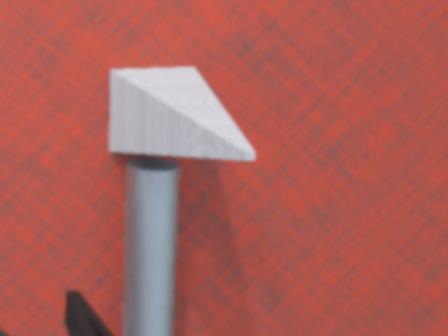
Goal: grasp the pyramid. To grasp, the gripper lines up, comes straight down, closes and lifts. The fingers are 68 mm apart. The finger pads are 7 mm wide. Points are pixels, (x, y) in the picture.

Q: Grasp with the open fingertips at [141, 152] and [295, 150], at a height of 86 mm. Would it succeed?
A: Yes
